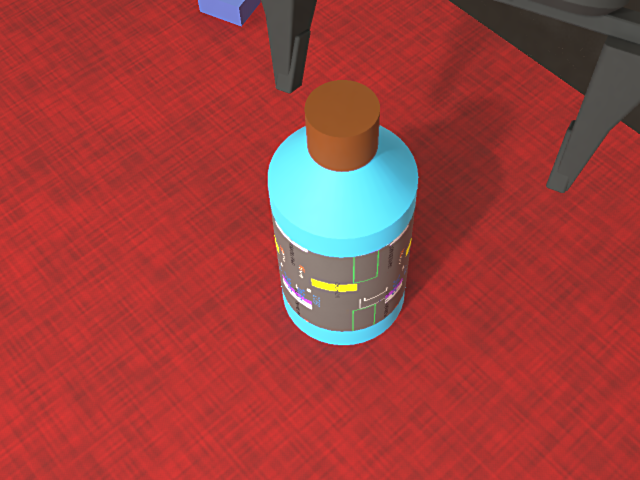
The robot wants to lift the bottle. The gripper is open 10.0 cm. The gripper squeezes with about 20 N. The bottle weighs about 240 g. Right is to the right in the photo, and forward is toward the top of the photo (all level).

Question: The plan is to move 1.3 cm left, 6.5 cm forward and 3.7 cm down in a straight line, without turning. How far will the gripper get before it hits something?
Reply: All the way
